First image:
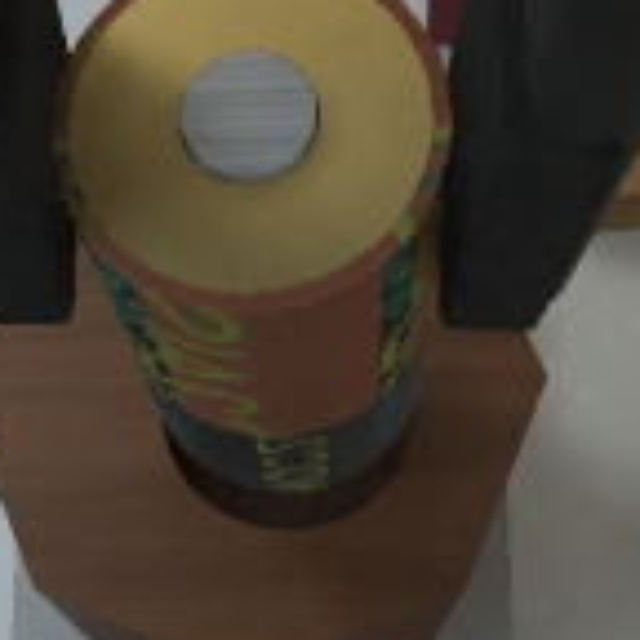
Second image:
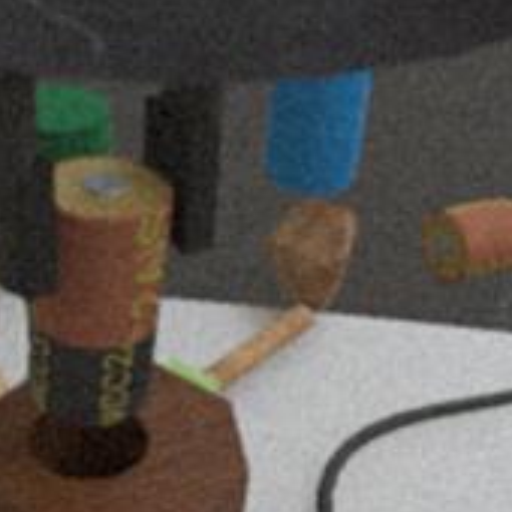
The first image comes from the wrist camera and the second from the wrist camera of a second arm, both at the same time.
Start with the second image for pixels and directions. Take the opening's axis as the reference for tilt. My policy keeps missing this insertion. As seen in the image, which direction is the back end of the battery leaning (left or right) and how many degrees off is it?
Right, 2 degrees
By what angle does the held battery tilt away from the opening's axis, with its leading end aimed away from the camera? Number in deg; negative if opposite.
-1
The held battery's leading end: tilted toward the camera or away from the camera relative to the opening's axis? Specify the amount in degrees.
toward, 1°
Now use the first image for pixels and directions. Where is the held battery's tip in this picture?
[286, 360]
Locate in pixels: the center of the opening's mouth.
[288, 405]
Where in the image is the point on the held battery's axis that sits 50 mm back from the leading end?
[258, 180]
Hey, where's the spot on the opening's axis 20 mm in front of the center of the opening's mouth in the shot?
[286, 357]
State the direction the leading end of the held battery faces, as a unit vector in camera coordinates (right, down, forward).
[0.07, 0.24, 0.97]
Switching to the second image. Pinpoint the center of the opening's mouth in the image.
[88, 438]
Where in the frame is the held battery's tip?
[89, 386]
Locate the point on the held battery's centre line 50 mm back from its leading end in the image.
[101, 225]
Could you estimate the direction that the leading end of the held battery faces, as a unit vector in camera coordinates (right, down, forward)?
[-0.11, 0.71, 0.69]
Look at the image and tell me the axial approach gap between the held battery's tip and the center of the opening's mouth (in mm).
18.6 mm
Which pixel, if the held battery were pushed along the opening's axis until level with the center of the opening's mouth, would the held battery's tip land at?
[88, 439]
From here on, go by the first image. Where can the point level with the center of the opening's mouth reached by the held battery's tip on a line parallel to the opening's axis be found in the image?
[288, 405]
